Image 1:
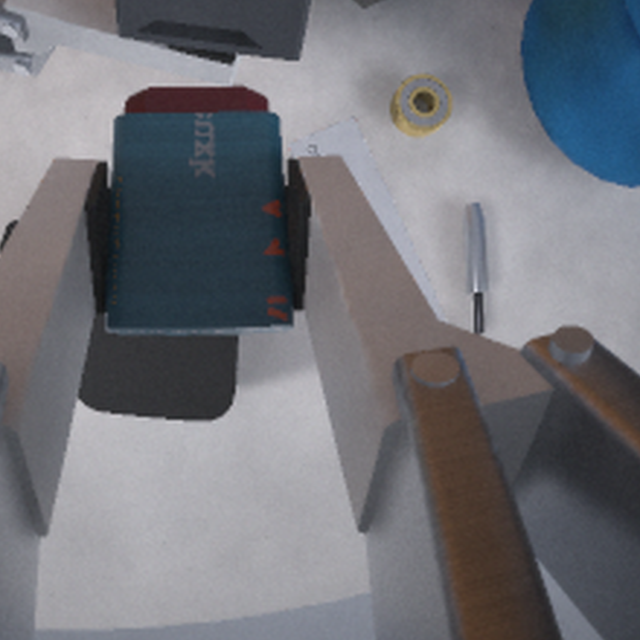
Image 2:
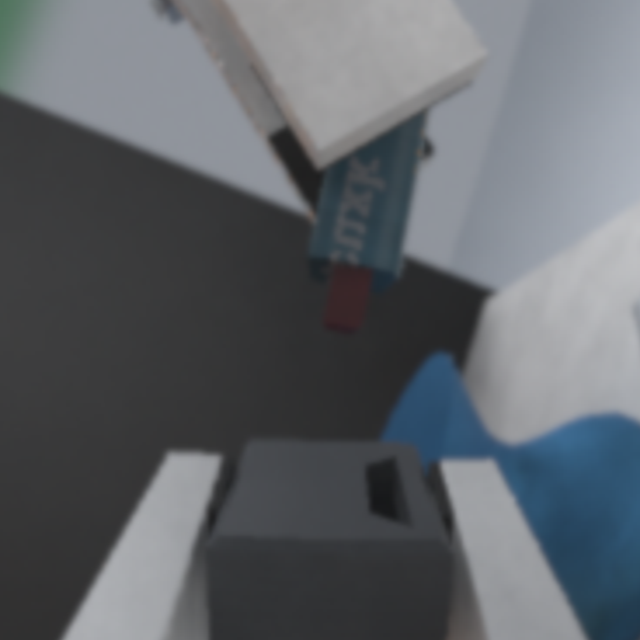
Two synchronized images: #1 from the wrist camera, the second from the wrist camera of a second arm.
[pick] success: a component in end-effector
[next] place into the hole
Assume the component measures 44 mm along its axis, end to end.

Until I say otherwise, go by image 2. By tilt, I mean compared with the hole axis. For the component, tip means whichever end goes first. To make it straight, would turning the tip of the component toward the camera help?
No
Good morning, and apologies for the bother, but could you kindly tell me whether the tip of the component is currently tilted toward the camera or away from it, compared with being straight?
Toward
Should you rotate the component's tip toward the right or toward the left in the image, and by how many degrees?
Toward the right, 10°
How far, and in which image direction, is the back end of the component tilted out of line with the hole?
10° to the right
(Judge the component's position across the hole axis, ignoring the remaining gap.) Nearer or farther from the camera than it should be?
farther
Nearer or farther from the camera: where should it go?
nearer
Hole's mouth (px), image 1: (198, 33)
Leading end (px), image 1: (196, 91)
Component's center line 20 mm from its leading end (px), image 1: (197, 194)
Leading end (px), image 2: (339, 328)
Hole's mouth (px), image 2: (385, 487)
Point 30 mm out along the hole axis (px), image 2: (392, 253)
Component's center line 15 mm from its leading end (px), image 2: (362, 215)
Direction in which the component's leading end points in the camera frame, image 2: [-0.20, 0.97, -0.16]
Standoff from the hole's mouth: 20 mm
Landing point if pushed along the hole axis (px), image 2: (335, 479)
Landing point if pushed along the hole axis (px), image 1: (213, 14)
